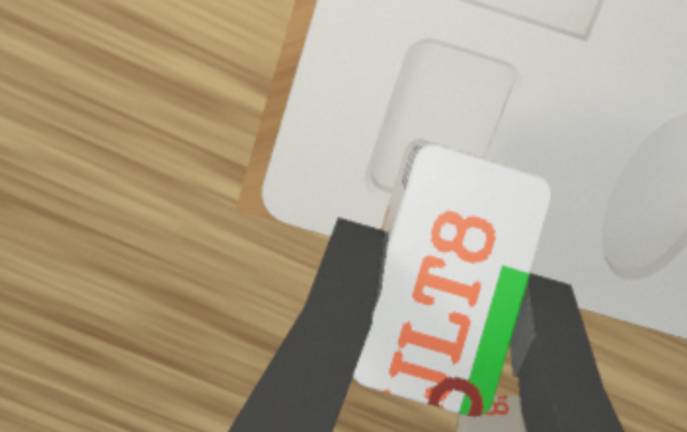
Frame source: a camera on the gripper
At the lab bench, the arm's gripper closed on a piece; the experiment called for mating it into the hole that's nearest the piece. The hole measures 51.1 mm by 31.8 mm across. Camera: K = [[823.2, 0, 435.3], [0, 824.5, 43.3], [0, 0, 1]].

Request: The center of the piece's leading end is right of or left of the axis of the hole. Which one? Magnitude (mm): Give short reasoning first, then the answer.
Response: Leading end at [435, 247], hole at [441, 132]
Gap along the axis ≈ 54.4 mm
Pushed straight in, it lands at [436, 149]
Its miss has a component of 5.0 px left
Scale that way ≈ 3.31 px/mm
Offset = 5.0 / 3.31 = 1.5 mm
Answer: 1.5 mm left

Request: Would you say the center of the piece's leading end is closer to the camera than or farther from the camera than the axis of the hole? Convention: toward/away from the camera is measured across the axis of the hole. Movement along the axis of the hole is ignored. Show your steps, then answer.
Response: Leading end at [435, 247], hole at [441, 132]
Gap along the axis ≈ 54.4 mm
Pushed straight in, it lands at [436, 149]
Its miss has a component of 16.4 px farther from the camera
Scale that way ≈ 3.03 px/mm
Offset = 16.4 / 3.03 = 5.4 mm
Answer: Farther

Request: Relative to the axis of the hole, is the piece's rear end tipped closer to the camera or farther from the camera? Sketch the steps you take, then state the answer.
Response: Leading end at [435, 247]
30 mm back along its center line: [449, 270]
If it were straight, that would be at [435, 327]
The difference has a component of 49.3 px closer to the camera
At about 4.16 px/mm, that's 49.3 / 4.16 = 11.9 mm
Its rear end leans asin(11.9 / 30) = 23° that way, so its leading end points farther from the camera
Answer: Closer

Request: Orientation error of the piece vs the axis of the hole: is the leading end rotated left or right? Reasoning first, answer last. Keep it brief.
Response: Leading end at [435, 247]
30 mm back along its center line: [449, 270]
If it were straight, that would be at [435, 327]
The difference has a component of 13.8 px right
At about 4.88 px/mm, that's 13.8 / 4.88 = 2.8 mm
Its rear end leans asin(2.8 / 30) = 5° that way, so its leading end points left
Answer: Left

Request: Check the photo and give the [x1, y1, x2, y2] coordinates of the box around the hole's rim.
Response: [366, 40, 520, 218]

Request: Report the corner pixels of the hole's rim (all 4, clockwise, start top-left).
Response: [417, 40], [520, 72], [463, 218], [366, 189]

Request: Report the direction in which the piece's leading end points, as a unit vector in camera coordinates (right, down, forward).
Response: [-0.09, 0.09, 0.99]

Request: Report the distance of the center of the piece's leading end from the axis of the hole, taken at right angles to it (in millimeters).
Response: 5.6
